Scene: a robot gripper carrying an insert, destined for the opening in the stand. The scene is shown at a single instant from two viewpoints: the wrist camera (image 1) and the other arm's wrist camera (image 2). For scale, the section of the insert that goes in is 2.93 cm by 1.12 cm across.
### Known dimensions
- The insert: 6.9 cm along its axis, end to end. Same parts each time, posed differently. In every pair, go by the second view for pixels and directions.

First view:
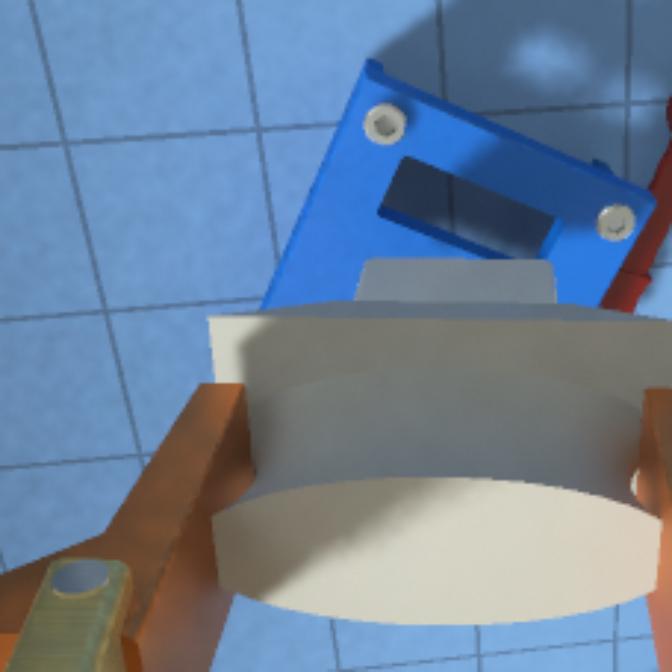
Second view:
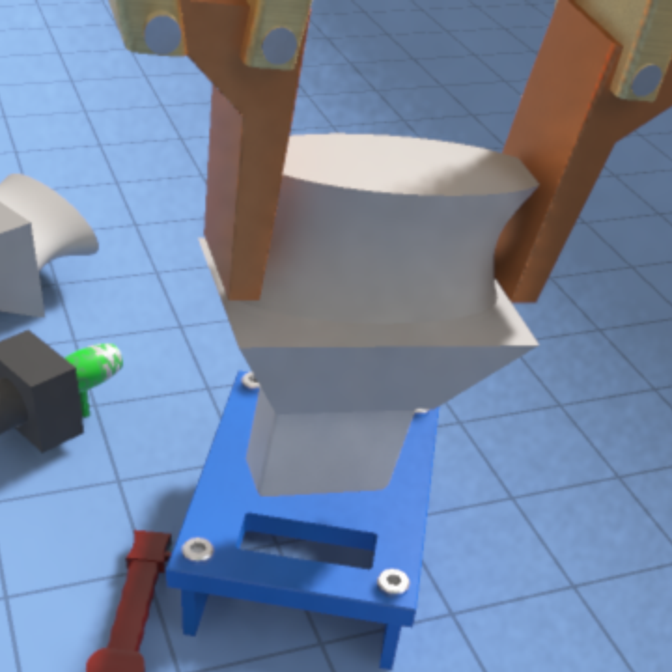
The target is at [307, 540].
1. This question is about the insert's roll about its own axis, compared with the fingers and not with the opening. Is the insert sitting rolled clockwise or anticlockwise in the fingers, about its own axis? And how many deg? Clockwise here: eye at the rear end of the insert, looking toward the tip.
0°
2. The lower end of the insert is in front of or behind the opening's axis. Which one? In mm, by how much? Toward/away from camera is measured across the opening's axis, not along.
behind, 7.6 mm

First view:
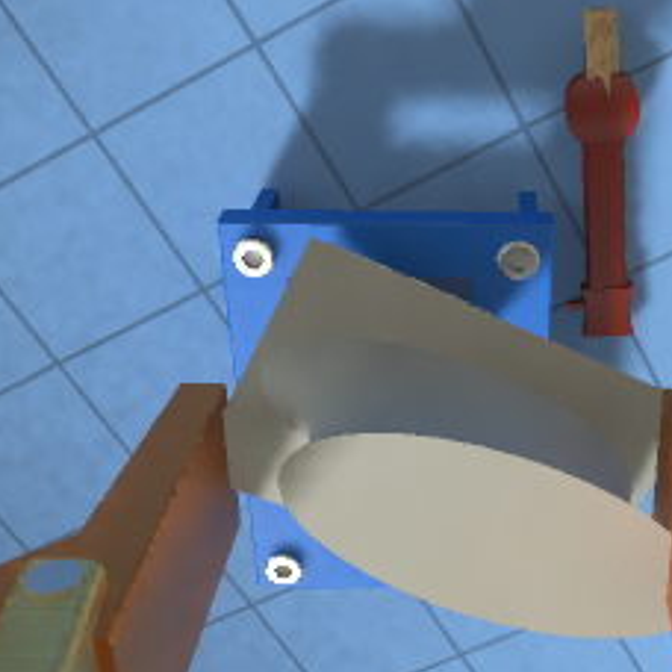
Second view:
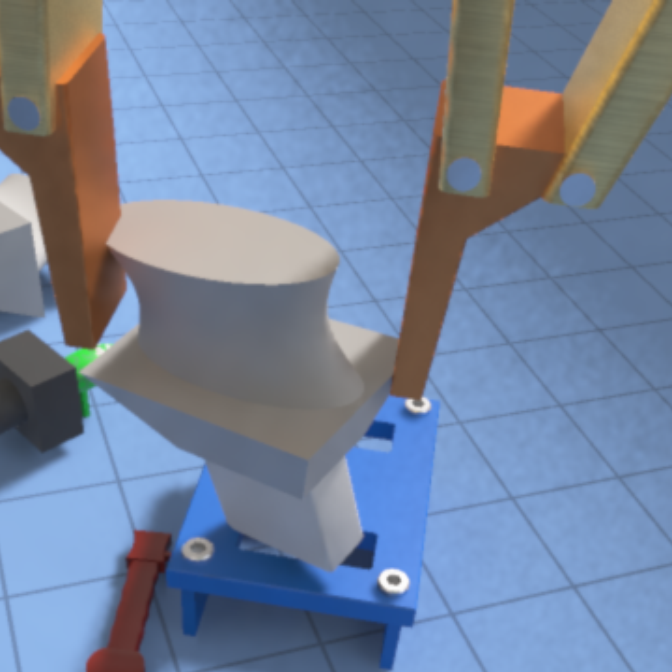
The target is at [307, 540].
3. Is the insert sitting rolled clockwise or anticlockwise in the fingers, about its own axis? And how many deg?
clockwise, 29°
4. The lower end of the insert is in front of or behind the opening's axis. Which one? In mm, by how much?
in front, 2.1 mm

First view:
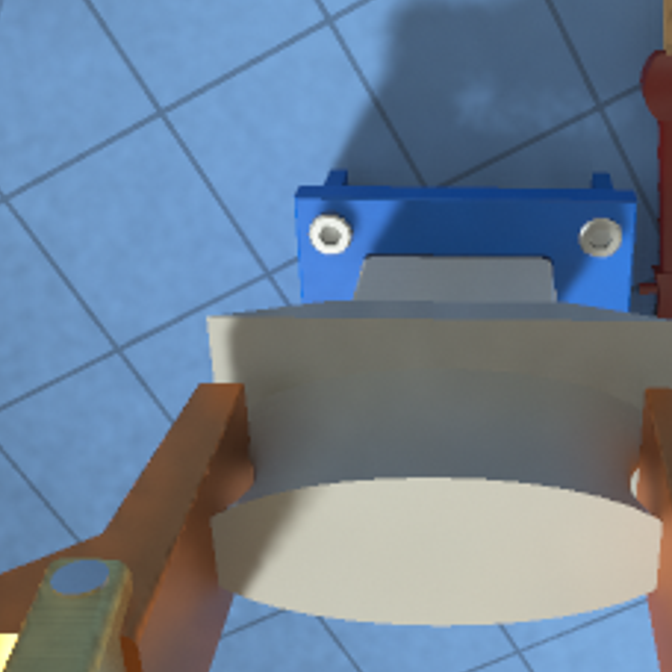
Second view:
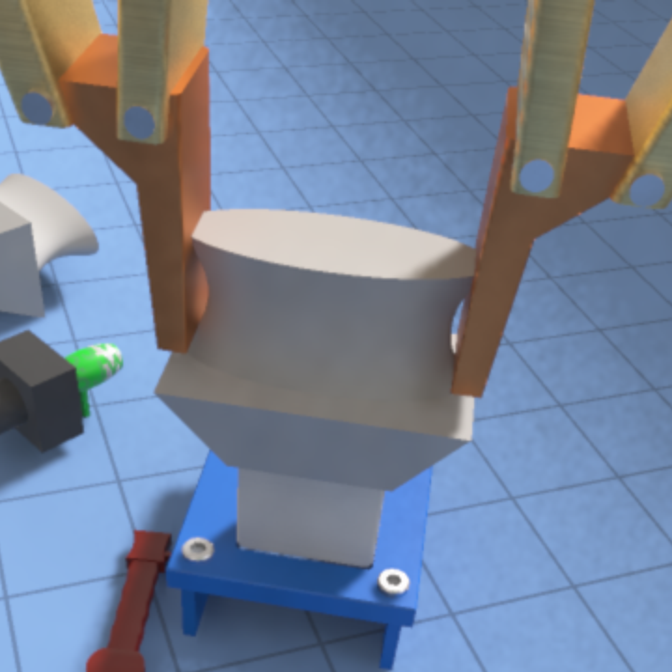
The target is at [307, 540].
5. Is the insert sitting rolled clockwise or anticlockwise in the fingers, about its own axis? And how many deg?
0°
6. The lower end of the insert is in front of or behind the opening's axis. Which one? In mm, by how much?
0.0 mm

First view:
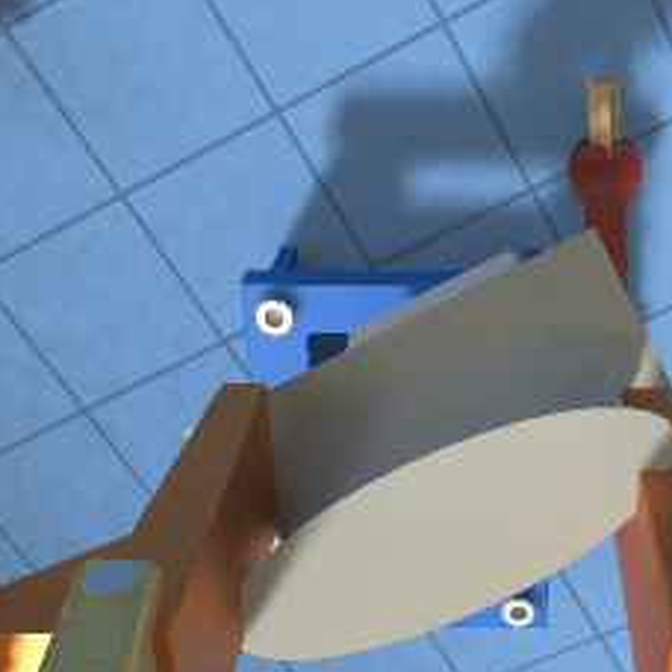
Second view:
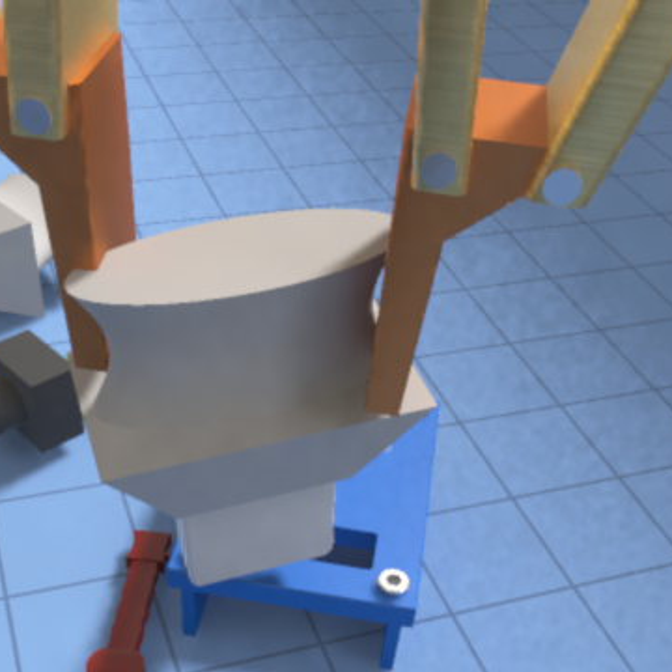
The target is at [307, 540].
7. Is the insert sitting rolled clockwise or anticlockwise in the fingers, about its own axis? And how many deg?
anticlockwise, 28°
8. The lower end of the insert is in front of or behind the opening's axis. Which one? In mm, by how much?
in front, 10.8 mm

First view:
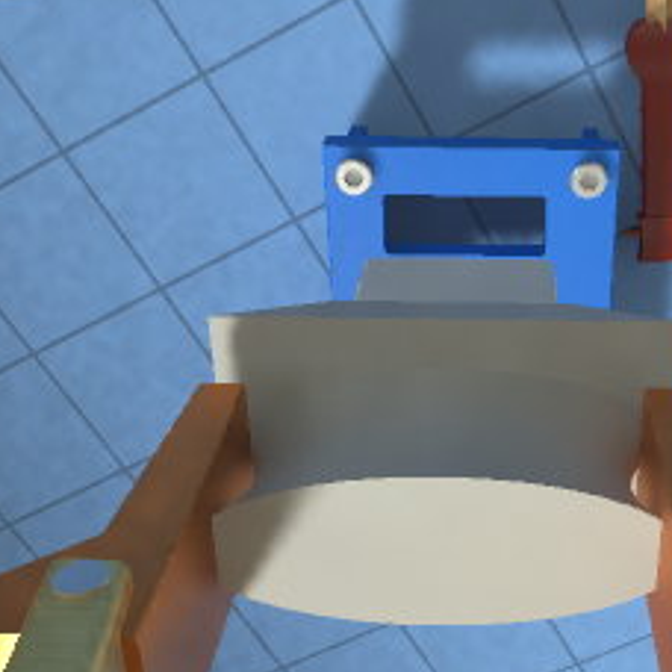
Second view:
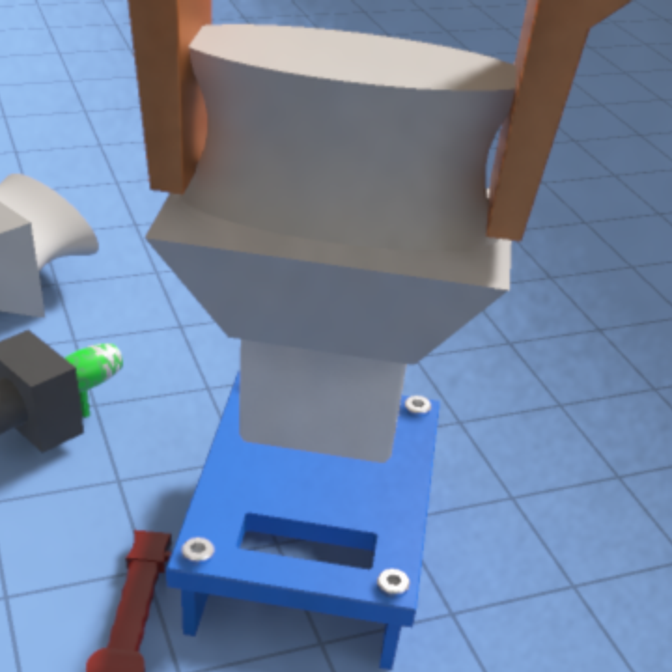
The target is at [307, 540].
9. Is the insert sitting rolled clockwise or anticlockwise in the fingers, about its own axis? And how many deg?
0°
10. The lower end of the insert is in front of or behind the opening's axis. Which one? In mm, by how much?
0.0 mm

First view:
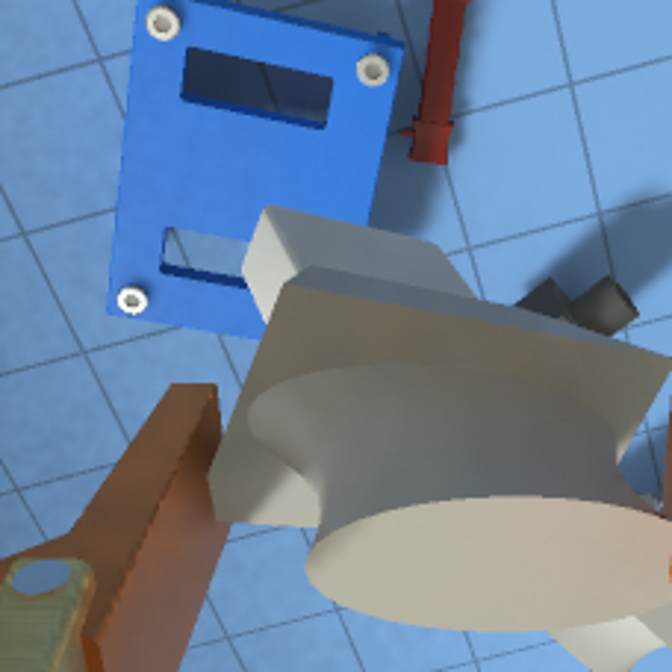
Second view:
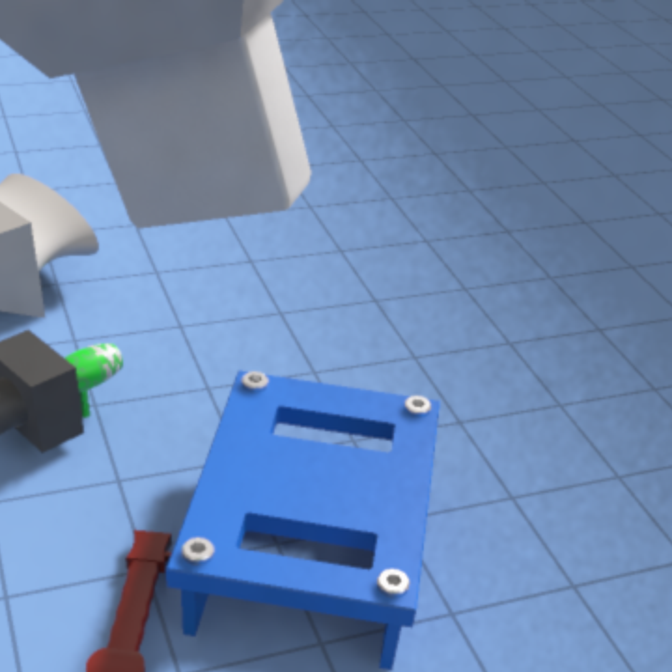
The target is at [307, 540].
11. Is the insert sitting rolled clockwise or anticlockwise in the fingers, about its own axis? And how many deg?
clockwise, 26°
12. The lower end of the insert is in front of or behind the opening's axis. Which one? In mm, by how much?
behind, 3.5 mm
